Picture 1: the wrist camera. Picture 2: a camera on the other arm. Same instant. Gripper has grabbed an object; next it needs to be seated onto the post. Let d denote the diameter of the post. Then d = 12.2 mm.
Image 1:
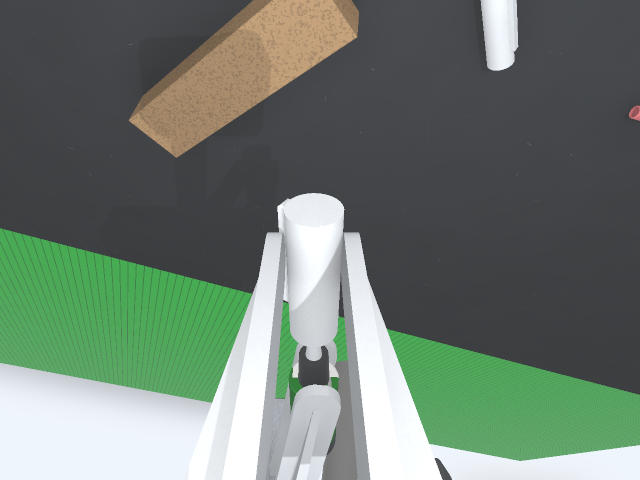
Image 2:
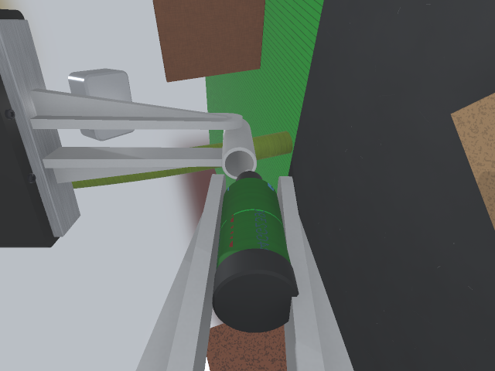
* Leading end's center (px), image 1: [313, 328]
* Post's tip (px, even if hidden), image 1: [313, 337]
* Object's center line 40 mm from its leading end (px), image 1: [313, 232]
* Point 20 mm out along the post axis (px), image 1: [313, 296]
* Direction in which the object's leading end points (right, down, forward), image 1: [-0.01, 0.79, 0.61]
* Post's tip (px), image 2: [248, 173]
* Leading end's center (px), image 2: [239, 164]
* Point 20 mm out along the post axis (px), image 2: [247, 155]
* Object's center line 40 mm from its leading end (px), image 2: [237, 135]
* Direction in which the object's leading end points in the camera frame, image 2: [0.04, 0.45, -0.89]
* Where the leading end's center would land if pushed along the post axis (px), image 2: [239, 173]
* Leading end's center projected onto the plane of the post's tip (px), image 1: [313, 346]

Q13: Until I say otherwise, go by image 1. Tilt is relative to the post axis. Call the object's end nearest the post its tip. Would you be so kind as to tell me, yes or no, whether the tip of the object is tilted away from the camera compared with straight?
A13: Yes

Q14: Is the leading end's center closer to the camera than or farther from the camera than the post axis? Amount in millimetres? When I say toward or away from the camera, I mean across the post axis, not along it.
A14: Closer, 4.0 mm

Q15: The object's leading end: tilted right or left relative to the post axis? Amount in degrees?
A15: 0°

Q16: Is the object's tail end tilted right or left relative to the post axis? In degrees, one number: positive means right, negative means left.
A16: 0
